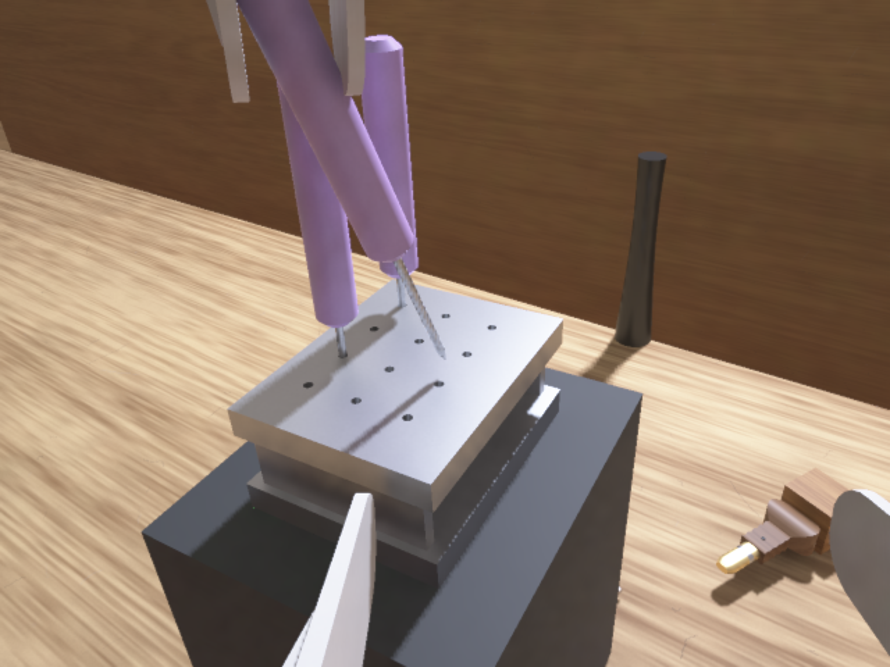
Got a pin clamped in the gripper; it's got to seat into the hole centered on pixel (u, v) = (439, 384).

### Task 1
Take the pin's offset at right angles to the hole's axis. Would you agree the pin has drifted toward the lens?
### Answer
No
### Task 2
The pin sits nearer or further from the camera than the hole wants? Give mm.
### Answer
Further, 4.4 mm.
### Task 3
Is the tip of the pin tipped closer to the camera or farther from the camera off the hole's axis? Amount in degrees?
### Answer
Farther, 10°
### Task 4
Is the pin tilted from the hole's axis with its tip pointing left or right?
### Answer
Right
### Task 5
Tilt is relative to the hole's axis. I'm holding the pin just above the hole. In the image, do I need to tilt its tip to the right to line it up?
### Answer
No
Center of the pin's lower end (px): (445, 359)
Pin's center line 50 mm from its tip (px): (353, 168)
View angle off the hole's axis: 54°
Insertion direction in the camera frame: [0.05, 0.85, 0.53]
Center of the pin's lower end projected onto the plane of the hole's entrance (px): (445, 372)
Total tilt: 19°
